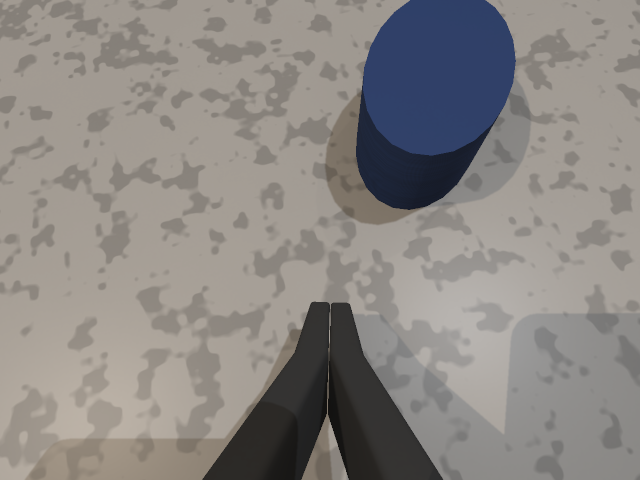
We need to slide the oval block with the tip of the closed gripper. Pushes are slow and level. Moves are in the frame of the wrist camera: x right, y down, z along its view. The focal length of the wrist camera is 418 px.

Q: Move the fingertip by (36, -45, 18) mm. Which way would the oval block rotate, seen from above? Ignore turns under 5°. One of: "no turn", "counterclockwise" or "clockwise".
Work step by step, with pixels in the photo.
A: The push goes from (329, 333) to (462, 150).
In the photo, it goes mostly up.
The center of mass is at (427, 102). Projected to the push's height, it's at (425, 108).
The push's line passes right of the center of mass.
Pushing up, right of the center of mass, turns it counterclockwise.
Answer: counterclockwise

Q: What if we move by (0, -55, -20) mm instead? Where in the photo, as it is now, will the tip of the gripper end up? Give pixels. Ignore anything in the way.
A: (332, 49)

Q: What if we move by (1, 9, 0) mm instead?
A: (335, 372)

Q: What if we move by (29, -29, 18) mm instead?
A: (436, 210)

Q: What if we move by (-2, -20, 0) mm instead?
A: (320, 243)
